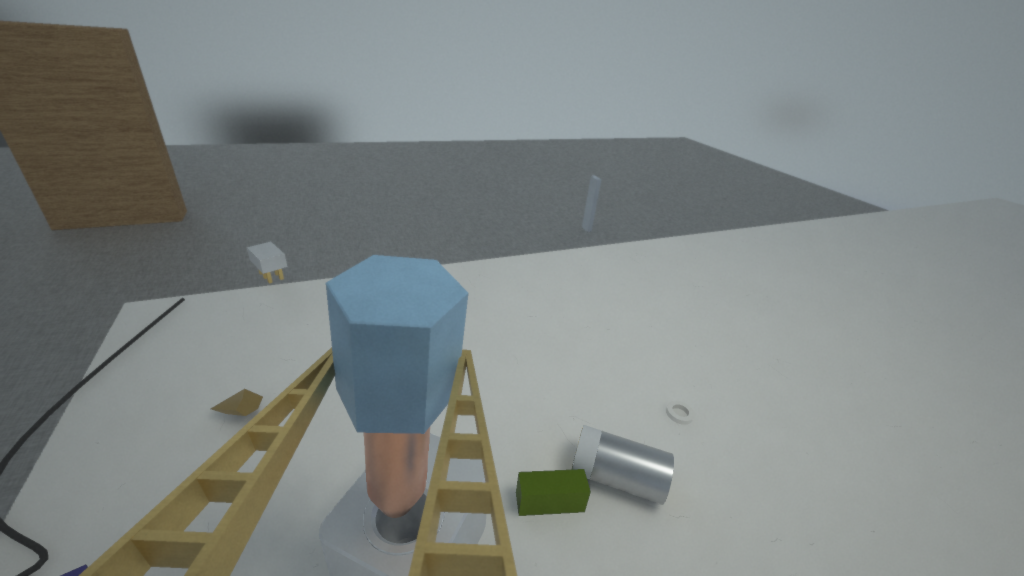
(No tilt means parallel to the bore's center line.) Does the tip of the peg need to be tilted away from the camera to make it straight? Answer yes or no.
no
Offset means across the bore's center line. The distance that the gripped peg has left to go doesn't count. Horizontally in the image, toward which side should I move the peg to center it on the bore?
The right.
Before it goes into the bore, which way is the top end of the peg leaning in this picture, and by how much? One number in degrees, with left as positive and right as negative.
-3°
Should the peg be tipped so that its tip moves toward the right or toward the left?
Its tip should move toward the right.
